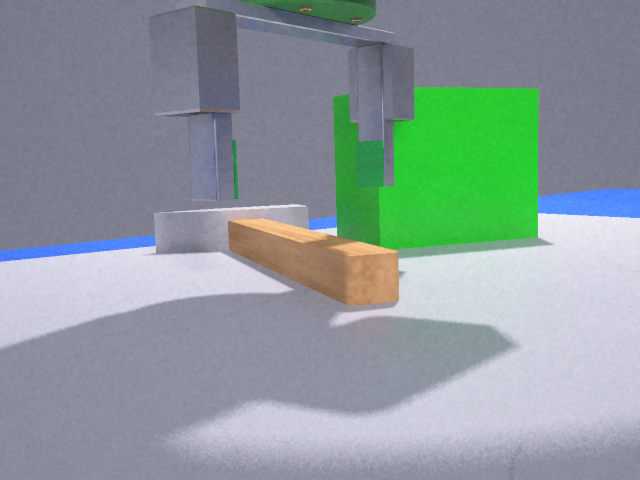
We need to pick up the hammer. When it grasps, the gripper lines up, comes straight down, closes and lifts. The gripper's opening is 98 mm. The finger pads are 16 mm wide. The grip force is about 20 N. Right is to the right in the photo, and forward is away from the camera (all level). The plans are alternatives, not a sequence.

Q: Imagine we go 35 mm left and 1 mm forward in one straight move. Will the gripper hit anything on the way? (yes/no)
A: no

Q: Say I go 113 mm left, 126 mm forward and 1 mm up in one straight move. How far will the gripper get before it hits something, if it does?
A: All the way

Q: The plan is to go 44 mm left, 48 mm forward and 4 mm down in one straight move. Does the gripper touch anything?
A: No.
